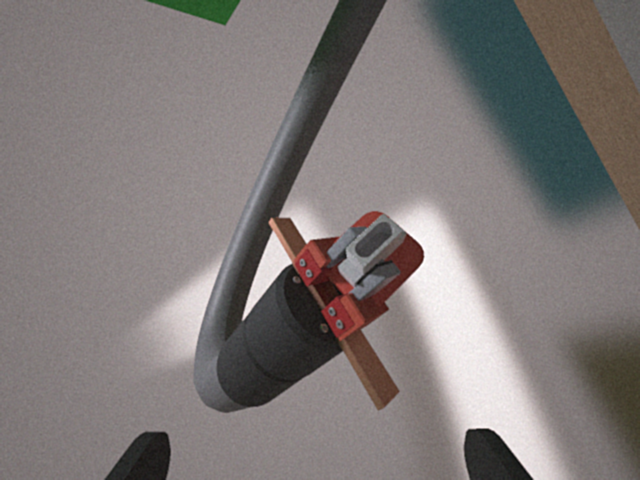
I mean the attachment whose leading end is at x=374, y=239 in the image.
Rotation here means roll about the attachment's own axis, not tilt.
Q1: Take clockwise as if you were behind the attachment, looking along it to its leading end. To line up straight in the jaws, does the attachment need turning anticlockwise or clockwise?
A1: anticlockwise
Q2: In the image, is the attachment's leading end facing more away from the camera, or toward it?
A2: toward
